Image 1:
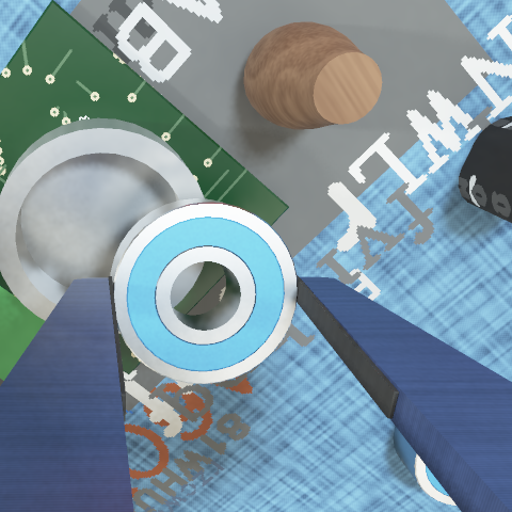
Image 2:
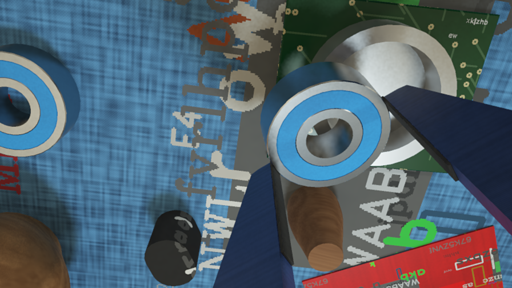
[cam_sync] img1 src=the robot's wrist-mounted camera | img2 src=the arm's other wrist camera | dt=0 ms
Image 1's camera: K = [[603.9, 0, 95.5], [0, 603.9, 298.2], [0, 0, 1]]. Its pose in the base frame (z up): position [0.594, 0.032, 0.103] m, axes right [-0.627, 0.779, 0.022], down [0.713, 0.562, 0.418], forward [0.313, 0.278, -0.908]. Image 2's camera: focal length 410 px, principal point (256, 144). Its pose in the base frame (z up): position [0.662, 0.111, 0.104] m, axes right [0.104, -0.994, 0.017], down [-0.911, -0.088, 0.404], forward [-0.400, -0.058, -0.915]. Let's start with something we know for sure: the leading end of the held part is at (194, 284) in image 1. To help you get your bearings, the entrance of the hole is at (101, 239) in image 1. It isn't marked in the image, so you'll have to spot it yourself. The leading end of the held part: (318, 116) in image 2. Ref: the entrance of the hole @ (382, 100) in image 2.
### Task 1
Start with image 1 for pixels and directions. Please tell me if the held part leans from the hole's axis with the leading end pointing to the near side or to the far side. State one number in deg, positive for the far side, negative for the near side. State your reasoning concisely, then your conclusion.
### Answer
If it were straight, the held part would be seen about 26° from end-on
It's seen about 15° from end-on
Its rear end leans 26 - 15 = 11° to the near side, so its leading end points to the far side
So: +11
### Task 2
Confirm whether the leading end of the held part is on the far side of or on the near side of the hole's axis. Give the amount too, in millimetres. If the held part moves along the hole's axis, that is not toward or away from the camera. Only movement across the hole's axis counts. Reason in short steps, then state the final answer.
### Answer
Image 1: leading end at (194, 284), hole at (101, 239)
Image 2: leading end at (318, 116), hole at (382, 100)
Let g be the gap along the axis, d the offset away from image 1's camera, and s the offset to the right in image 1
s ≈ 17.0 mm
In image 1 it looks 11.7 mm out along the axis: 0.33 g + 0.93 d - 0.18 s = 11.7
In image 2 it looks -10.0 mm out along the axis: 0.43 g - 0.9 d + 0.04 s = -10.0
Solving: g = 4.8 mm, d = 14.2 mm
So: far side, 14.2 mm
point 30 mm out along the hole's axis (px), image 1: (106, 295)
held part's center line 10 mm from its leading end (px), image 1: (202, 293)
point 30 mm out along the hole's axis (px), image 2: (417, 135)
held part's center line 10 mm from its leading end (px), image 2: (326, 133)
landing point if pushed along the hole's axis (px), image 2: (315, 111)
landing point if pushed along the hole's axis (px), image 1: (190, 275)
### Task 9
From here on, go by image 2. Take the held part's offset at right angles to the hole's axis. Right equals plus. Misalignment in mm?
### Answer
-21.8 mm
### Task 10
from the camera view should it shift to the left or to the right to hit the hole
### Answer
to the right
